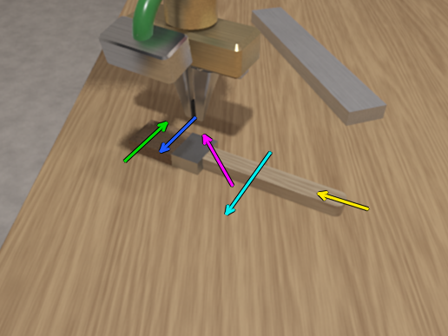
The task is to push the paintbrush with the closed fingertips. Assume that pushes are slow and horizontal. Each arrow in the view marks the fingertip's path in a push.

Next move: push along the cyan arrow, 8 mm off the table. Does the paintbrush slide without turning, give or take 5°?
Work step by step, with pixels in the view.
The push goes from (270, 152) to (226, 213).
In the view, it goes mostly down.
The center of mass is at (218, 161).
The push's line passes right of the center of mass.
Pushing down, right of the center of mass, turns it clockwise.
Answer: No.
